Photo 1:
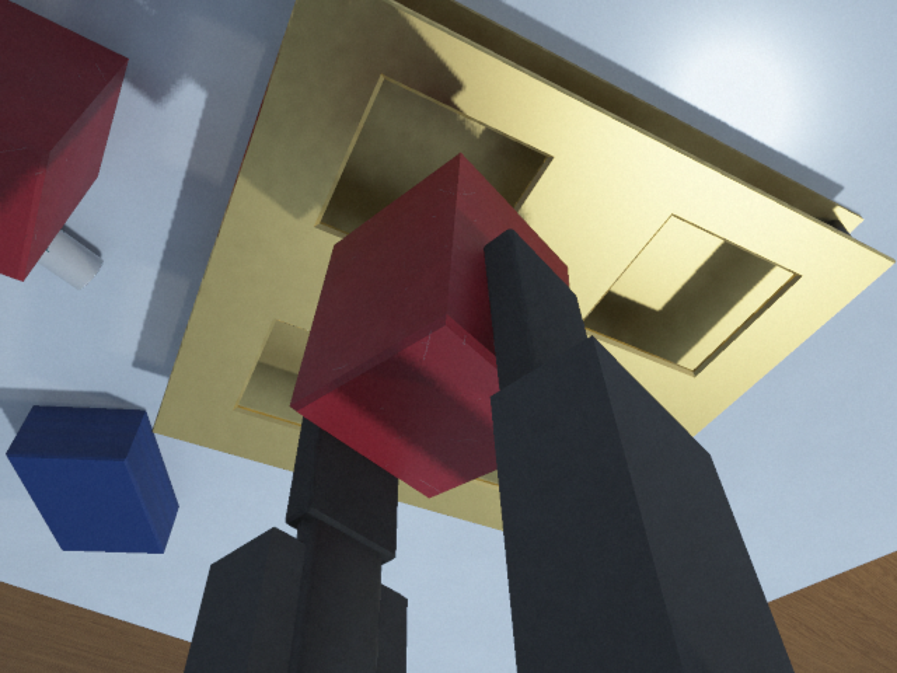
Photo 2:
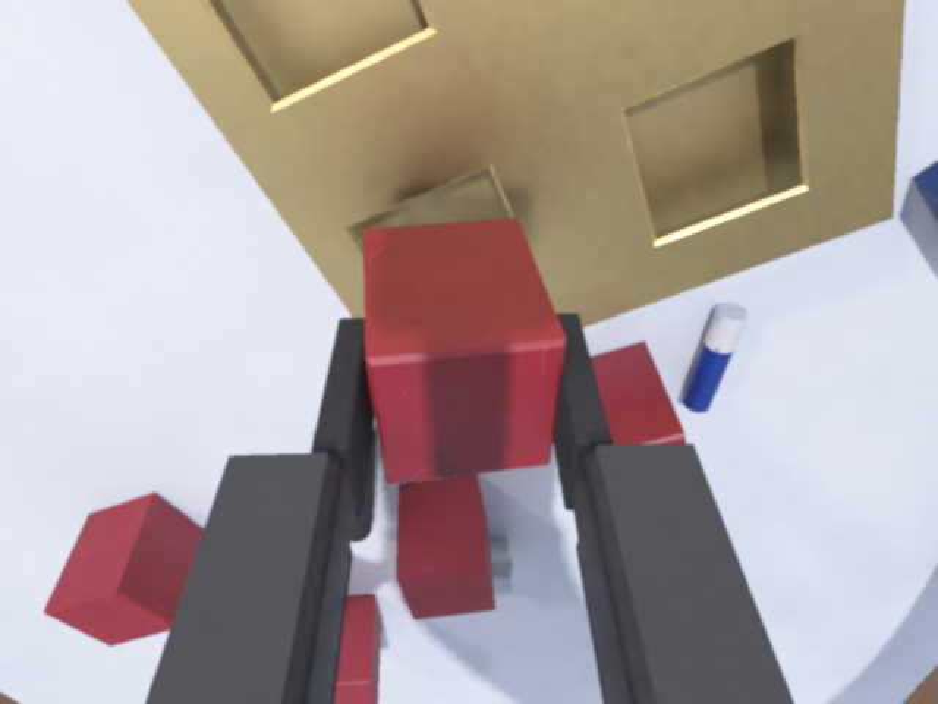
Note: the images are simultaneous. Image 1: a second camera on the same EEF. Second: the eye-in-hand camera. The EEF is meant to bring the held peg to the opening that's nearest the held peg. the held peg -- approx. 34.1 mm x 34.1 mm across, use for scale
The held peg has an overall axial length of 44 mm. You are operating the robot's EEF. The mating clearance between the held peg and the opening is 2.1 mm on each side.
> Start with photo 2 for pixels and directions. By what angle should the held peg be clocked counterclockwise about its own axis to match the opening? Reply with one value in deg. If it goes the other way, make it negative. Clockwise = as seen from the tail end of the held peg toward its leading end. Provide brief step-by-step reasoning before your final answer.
Across its leading end, its midline runs from [375, 290] to [509, 278]
Matched to the opening, that would run from [383, 310] to [505, 257]
So it's rolled about 23° clockwise
So: 23

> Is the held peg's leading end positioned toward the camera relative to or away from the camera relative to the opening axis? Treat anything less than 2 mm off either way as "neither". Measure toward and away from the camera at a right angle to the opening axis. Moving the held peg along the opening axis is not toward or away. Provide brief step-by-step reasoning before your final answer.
Photo 2: leading end at [443, 284], opening at [449, 258]
Photo 1: leading end at [451, 252], opening at [429, 193]
Let g be the gap along the axis, d the offset away from photo 2's camera, and s the offset to the right in photo 2
s ≈ -1.9 mm
In photo 2 it looks 6.0 mm out along the axis: 0.54 g + 0.84 d + 0.01 s = 6.0
In photo 1 it looks 11.8 mm out along the axis: 0.52 g - 0.6 d + 0.61 s = 11.8
Solving: g = 19.1 mm, d = -5.1 mm
So: Toward

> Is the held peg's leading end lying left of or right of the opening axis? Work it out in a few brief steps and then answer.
Leading end at [443, 284], opening at [449, 258]
Gap along the axis ≈ 19.0 mm
Pushed straight in, it lands at [441, 242]
Its miss has a component of 7.3 px left
Scale that way ≈ 3.77 px/mm
Offset = 7.3 / 3.77 = 1.9 mm
So: Left

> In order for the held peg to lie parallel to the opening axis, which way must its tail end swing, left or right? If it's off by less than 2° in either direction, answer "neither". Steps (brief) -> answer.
Leading end at [443, 284]
30 mm back along its center line: [459, 369]
If it were straight, that would be at [448, 370]
The difference has a component of 11.1 px right
At about 4.93 px/mm, that's 11.1 / 4.93 = 2.3 mm
Its tail end leans asin(2.3 / 30) = 4° that way, so its leading end points left
So: Left
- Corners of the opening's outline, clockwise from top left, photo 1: [383, 80], [548, 158], [465, 283], [318, 225]
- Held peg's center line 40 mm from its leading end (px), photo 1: [437, 404]
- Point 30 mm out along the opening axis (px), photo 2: [454, 329]
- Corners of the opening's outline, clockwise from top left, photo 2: [350, 228], [489, 168], [539, 286], [416, 332]
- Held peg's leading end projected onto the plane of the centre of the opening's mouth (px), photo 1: [451, 202]

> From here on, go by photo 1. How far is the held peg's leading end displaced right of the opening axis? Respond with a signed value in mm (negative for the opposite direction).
4.9

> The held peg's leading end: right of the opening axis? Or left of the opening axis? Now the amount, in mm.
Right, 4.9 mm

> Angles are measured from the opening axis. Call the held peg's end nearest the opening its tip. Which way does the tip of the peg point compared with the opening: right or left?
Right
